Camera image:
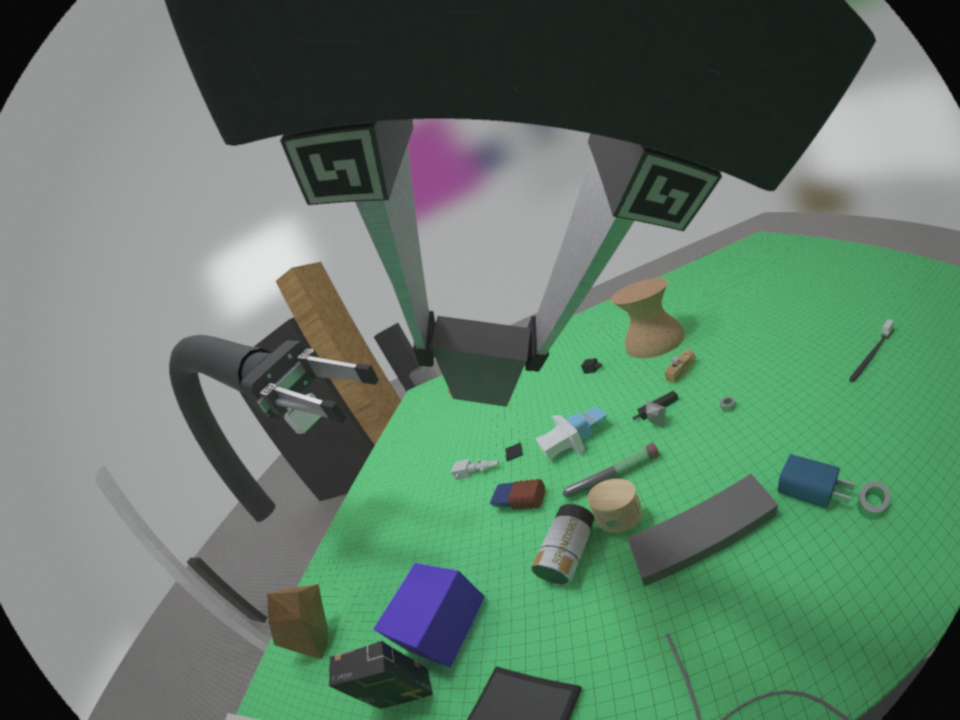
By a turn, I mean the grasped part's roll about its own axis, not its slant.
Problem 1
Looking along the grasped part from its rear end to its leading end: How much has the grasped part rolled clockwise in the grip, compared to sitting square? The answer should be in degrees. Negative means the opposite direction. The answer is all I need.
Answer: +6.7
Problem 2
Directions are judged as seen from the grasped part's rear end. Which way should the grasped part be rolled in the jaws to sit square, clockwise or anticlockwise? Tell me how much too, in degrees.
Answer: anticlockwise, 6.7 deg
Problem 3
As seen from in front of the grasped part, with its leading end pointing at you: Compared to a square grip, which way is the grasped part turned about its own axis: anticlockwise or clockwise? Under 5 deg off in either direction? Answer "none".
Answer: anticlockwise
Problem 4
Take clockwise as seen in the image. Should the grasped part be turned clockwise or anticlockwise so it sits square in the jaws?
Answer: anticlockwise
